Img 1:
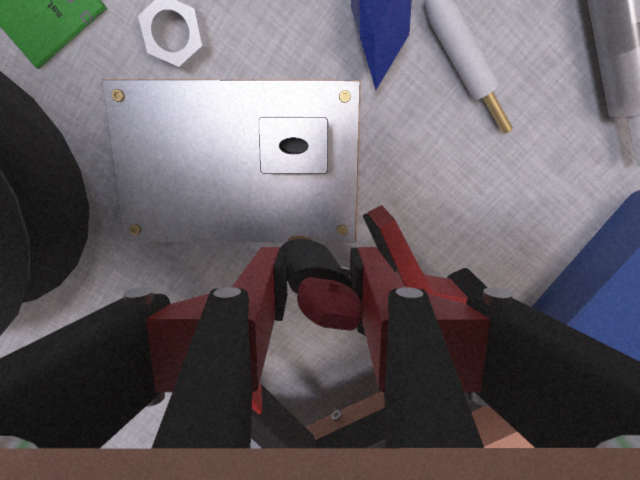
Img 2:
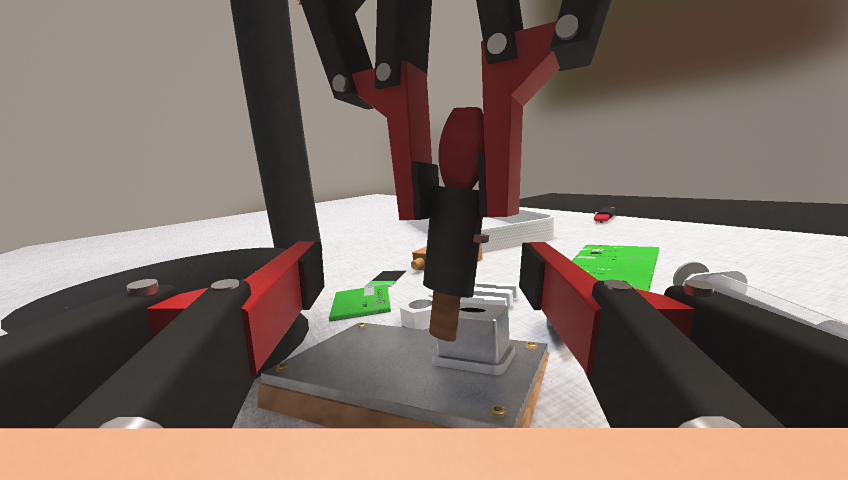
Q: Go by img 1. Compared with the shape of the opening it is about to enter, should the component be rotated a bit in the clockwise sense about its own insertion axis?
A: No
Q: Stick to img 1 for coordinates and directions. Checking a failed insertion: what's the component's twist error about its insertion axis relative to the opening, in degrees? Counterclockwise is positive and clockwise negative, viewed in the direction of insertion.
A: -12°
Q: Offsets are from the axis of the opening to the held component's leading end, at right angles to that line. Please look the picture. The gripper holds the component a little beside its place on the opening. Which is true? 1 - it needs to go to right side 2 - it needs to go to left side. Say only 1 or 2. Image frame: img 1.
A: 2
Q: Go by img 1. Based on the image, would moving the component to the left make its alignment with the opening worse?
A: No
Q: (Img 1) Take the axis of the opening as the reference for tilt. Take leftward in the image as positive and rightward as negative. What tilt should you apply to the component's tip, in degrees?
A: -9°
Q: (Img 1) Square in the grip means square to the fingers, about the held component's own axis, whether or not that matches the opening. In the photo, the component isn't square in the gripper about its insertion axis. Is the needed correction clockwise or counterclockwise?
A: Counterclockwise
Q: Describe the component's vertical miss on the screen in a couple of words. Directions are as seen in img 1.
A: Too far down
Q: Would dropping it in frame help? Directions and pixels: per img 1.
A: No
